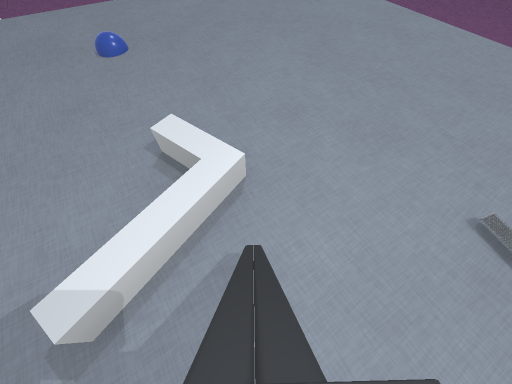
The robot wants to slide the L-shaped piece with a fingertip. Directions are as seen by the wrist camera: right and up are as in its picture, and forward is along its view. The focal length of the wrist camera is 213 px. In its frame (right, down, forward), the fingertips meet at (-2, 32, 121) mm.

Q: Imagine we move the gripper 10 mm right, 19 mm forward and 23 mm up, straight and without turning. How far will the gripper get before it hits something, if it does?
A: All the way

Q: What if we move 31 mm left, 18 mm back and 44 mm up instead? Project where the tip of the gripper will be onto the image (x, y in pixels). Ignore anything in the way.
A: (188, 167)

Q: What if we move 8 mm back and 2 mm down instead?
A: (253, 256)

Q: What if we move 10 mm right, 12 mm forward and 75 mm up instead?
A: (269, 122)

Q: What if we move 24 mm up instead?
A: (253, 204)
